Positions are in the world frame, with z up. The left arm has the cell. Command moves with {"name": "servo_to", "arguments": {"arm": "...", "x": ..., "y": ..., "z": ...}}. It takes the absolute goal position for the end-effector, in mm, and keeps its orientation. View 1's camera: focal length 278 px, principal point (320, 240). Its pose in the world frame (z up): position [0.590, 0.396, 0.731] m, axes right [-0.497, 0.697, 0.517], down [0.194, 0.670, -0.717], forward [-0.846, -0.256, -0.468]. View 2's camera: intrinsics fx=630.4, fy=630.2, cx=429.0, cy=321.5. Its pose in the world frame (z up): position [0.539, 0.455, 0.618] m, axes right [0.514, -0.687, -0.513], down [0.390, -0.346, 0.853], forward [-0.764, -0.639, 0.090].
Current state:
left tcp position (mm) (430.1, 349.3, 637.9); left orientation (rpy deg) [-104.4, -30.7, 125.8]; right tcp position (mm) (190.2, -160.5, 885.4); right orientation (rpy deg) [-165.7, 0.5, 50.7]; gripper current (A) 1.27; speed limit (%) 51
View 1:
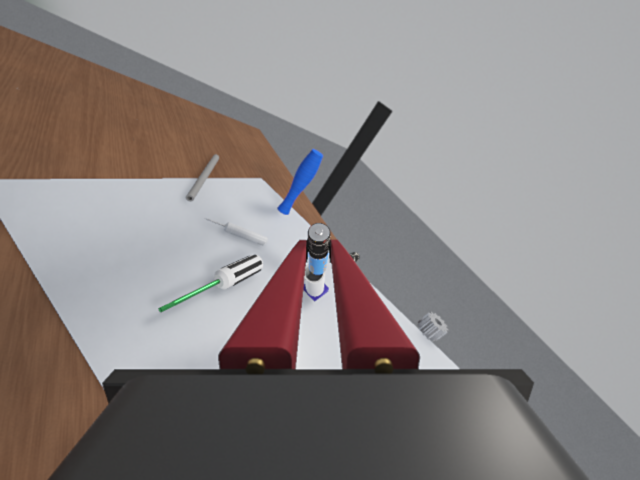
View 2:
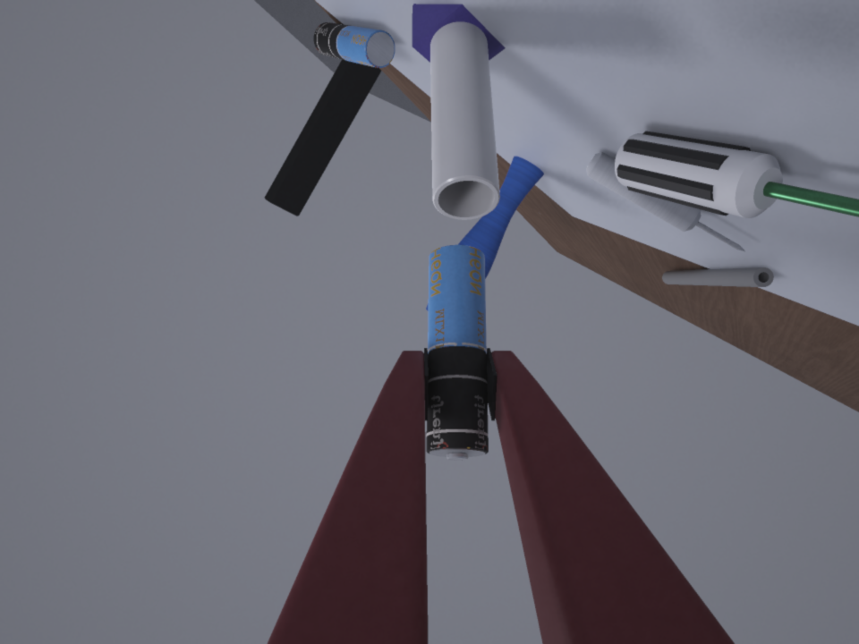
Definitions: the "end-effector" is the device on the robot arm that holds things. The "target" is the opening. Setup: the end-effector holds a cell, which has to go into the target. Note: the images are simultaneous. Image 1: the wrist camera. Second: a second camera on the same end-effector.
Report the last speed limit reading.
51%
